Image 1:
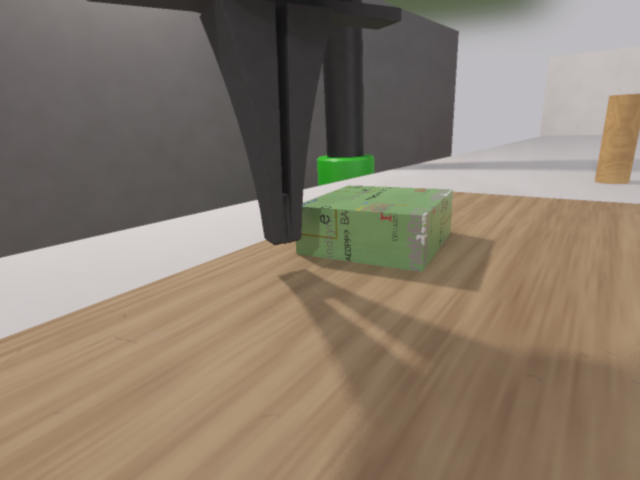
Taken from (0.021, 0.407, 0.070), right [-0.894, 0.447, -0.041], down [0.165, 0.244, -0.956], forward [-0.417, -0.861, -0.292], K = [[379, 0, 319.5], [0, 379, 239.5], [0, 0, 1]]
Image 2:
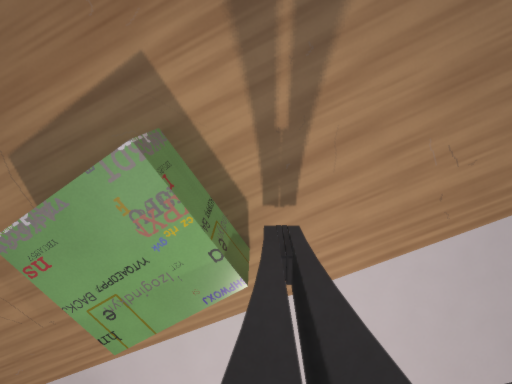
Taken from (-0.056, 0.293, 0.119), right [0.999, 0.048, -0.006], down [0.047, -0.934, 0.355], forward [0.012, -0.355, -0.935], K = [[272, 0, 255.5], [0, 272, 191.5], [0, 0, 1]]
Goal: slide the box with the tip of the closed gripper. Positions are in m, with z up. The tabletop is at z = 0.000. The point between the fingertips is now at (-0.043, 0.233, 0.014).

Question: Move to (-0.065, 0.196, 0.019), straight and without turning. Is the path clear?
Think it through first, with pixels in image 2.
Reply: Path of the gripper's tip: (281, 236) to (227, 306)
Height above the table: 0.014 m to 0.019 m
After 0.012 m, a finger hits the box at (247, 286).
Answer: No

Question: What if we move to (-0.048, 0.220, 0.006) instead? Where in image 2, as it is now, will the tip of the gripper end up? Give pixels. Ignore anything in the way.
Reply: (266, 249)
